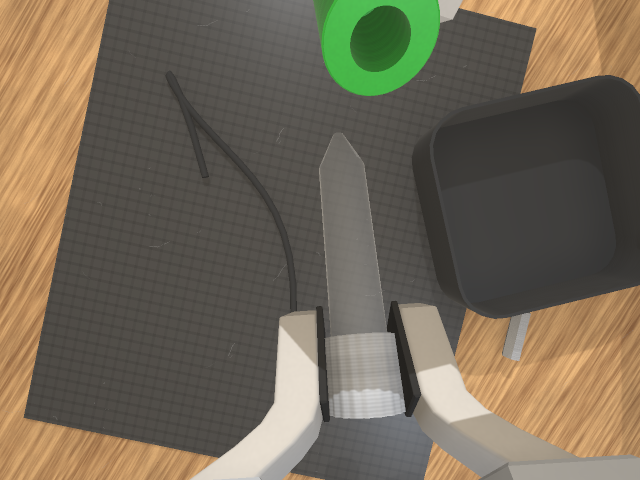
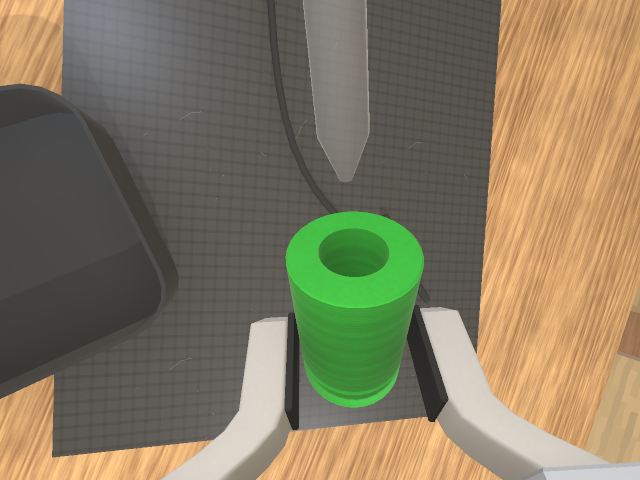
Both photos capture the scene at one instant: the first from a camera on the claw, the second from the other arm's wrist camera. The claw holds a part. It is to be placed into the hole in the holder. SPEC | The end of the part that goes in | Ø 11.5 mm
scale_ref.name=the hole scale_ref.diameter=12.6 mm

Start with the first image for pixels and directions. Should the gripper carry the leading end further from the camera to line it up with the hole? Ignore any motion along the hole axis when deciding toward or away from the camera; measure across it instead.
No

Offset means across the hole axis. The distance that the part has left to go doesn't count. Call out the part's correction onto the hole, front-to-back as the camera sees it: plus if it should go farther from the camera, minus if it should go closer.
-18.9 mm

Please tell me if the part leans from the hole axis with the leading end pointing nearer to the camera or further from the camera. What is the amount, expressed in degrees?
Nearer, 11°

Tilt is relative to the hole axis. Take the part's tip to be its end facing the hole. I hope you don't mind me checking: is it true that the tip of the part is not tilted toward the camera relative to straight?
No

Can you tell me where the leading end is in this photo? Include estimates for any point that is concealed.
(338, 136)

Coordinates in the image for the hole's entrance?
(380, 41)

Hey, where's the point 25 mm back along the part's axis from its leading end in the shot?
(347, 220)

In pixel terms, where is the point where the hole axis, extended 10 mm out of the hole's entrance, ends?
(390, 66)

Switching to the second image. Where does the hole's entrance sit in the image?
(353, 250)

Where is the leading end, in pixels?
(346, 179)

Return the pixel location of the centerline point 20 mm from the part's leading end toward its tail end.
(340, 85)

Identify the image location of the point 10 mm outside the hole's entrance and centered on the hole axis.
(354, 204)

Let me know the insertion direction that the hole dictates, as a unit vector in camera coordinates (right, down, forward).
[0.05, 0.75, 0.66]

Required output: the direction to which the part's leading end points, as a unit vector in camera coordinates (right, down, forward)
[0.10, 0.87, 0.49]

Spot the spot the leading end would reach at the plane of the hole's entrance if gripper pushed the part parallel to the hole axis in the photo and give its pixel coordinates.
(346, 181)

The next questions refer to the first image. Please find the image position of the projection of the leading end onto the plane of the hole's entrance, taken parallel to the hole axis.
(338, 135)

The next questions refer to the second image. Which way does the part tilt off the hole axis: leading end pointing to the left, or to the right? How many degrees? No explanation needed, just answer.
Right, 4°

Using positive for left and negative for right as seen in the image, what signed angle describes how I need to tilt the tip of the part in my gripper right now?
4°
